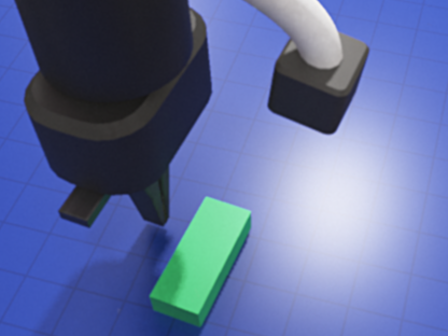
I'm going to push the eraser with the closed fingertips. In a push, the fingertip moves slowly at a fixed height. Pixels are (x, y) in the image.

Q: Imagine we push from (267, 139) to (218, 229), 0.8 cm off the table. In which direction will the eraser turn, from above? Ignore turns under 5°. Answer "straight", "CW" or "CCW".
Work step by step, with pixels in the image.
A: In the image, it goes mostly down.
The center of mass is at (203, 259).
The push's line passes through the center of mass.
Pushing down, through the center of mass, slides it with almost no turn.
Answer: straight
